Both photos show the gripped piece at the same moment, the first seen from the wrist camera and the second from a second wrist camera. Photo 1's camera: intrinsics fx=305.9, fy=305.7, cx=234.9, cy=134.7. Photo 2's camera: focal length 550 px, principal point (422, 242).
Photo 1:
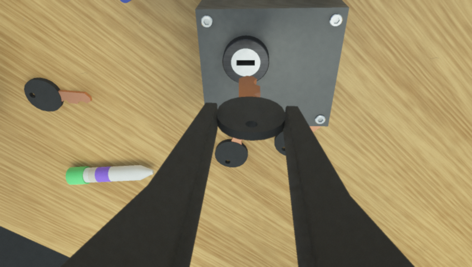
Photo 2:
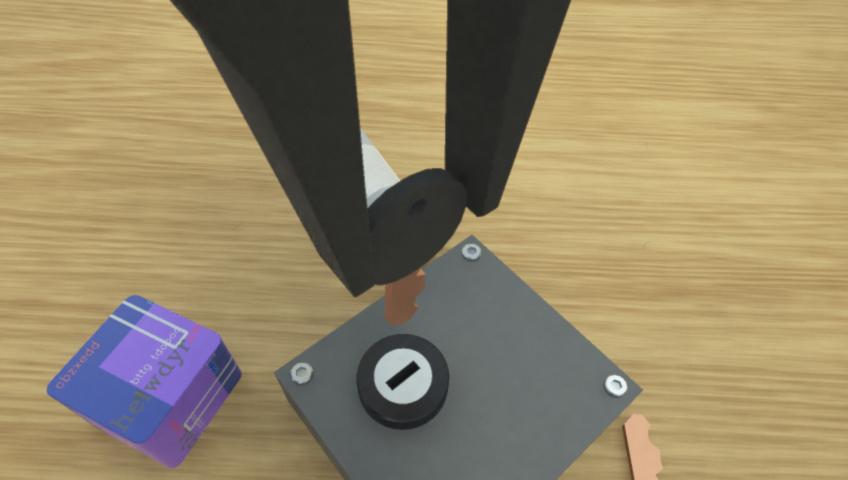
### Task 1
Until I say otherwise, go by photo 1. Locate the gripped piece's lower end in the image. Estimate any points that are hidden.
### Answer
(249, 78)

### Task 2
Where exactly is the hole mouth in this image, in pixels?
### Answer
(245, 62)

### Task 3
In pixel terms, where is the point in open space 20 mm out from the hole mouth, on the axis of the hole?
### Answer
(244, 79)

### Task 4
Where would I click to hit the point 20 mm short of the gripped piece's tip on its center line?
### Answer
(250, 100)

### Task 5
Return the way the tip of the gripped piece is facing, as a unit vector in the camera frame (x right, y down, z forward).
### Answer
[0.02, -0.58, 0.81]

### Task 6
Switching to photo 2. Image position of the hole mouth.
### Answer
(403, 375)

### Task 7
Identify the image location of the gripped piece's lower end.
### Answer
(403, 317)

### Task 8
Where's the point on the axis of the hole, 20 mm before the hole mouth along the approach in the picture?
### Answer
(402, 341)

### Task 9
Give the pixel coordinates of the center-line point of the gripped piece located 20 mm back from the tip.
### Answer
(407, 267)

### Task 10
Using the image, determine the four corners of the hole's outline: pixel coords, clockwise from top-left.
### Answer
(384, 382), (413, 360), (420, 368), (392, 391)

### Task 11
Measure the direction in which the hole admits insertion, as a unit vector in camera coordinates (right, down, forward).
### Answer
[-0.03, 0.58, 0.81]

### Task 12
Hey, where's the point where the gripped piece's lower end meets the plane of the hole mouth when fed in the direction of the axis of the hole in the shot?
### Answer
(403, 362)

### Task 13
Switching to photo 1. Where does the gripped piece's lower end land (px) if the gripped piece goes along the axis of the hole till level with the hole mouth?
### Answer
(250, 57)

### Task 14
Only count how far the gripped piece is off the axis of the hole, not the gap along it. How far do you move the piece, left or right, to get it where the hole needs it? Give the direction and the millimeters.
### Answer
2 mm left

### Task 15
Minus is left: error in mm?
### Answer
2 mm

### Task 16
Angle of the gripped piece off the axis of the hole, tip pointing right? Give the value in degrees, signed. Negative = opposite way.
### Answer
-3

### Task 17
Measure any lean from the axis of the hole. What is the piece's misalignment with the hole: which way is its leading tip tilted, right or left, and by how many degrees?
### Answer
Left, 3 degrees

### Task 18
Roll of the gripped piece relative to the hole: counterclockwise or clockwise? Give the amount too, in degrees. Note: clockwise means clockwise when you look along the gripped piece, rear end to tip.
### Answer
2° clockwise

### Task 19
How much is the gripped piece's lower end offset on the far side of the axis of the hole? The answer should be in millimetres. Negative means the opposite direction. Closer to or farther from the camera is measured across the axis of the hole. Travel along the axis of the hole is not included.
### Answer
-3

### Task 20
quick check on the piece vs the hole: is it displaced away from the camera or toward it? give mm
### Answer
toward the camera, 3 mm
